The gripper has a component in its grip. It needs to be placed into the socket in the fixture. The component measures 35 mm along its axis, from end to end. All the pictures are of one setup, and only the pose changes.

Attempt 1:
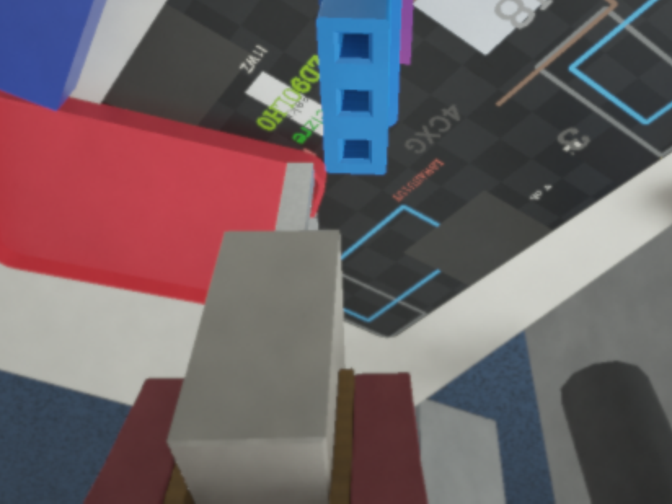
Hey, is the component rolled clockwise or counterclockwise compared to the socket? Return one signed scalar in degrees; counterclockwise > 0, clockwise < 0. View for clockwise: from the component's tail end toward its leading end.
0.0
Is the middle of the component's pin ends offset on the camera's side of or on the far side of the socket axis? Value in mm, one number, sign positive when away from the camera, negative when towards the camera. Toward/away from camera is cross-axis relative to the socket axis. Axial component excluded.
8.9

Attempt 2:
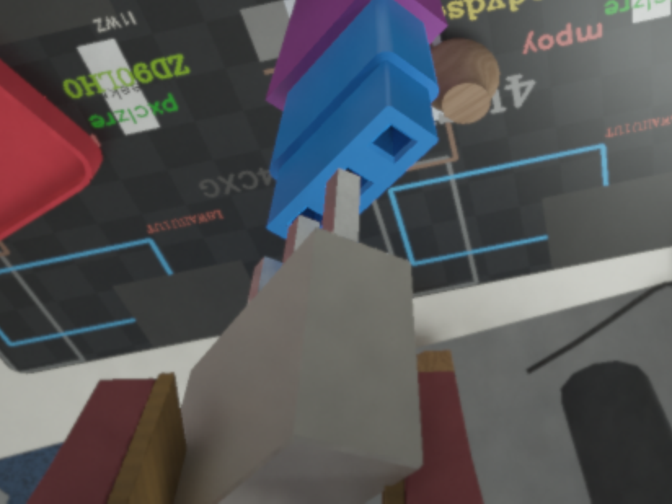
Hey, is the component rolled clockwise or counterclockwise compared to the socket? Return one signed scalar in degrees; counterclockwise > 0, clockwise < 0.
7.8
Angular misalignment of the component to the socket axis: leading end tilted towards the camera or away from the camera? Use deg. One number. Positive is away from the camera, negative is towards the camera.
-6.4
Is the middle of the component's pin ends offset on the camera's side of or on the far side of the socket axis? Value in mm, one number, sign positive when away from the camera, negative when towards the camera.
-3.6

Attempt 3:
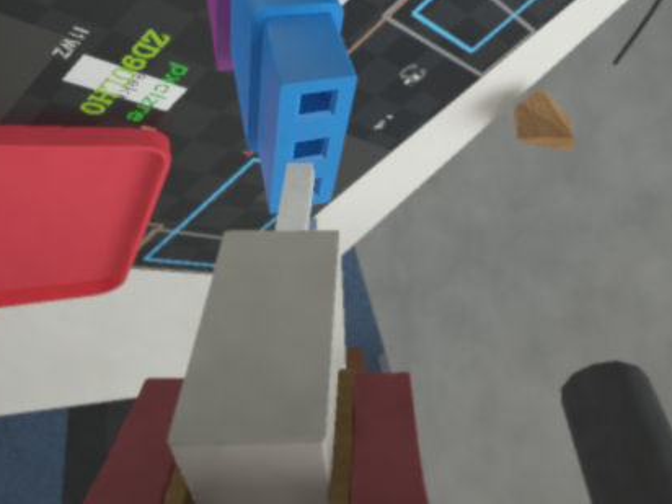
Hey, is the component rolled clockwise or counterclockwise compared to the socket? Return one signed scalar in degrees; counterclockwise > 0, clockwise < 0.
8.1
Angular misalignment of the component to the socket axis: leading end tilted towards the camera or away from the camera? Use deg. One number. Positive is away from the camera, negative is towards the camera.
12.3
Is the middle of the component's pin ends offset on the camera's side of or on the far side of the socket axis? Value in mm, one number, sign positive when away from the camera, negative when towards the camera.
1.1

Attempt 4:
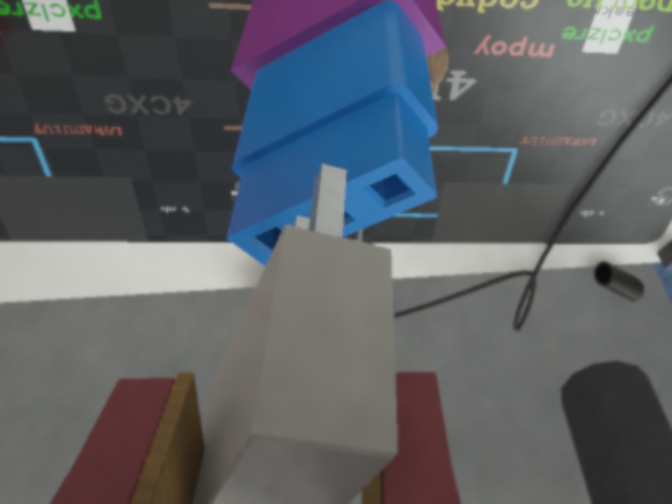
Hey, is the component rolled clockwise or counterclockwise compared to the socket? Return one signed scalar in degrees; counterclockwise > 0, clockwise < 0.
35.9
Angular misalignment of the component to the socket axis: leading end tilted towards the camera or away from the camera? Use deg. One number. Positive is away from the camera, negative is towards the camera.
2.1
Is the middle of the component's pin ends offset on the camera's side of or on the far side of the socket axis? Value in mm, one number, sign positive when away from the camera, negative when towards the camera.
-5.4

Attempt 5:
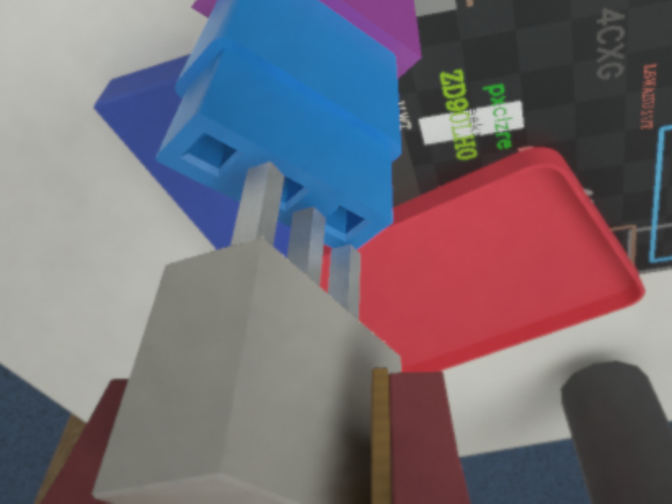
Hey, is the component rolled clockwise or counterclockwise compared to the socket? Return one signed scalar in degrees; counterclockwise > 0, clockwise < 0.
-23.8
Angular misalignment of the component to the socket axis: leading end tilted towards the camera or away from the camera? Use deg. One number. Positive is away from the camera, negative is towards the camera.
-6.1
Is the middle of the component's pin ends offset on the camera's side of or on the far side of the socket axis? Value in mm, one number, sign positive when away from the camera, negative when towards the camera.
2.7

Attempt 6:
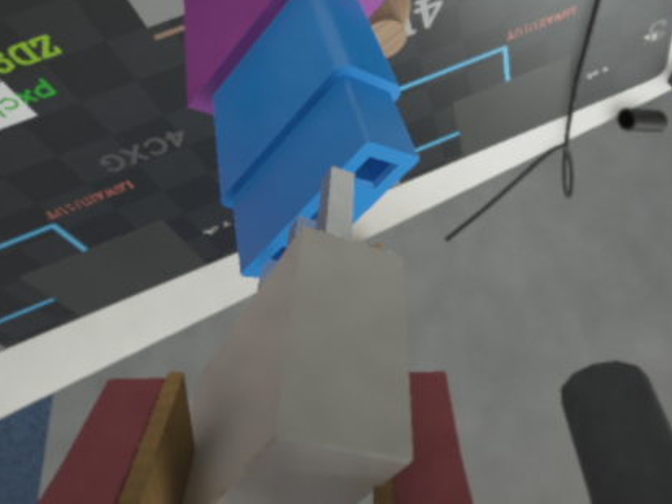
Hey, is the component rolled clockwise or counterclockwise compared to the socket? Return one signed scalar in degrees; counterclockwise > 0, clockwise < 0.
12.0
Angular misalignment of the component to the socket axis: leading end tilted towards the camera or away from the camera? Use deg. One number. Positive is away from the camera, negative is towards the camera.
7.4
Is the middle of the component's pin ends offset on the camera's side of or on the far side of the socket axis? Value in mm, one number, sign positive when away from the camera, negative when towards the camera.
-5.3

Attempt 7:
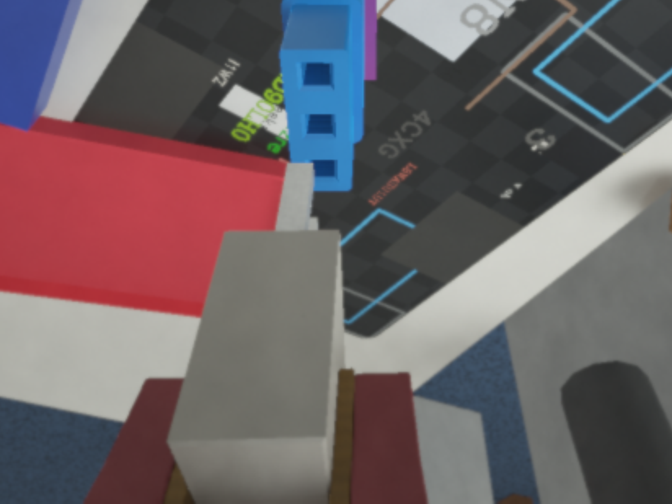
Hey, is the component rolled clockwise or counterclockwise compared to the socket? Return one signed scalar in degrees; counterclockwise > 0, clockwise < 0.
0.0
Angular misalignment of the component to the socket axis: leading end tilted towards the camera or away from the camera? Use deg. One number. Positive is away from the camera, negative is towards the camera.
0.0
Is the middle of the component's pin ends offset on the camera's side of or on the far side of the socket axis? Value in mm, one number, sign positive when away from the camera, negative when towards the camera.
0.0

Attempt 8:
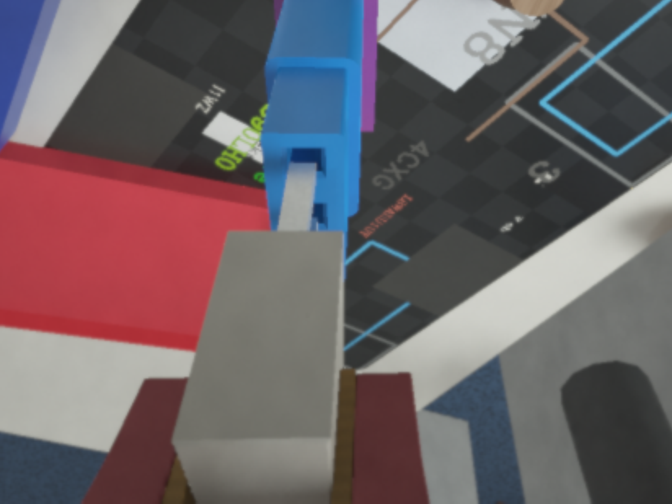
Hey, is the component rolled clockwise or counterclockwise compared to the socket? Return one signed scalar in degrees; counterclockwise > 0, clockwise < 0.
0.0
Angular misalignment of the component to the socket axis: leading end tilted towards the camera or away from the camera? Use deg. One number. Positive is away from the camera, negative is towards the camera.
0.0
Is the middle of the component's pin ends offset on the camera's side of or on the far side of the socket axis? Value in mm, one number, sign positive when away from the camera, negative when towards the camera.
-0.1
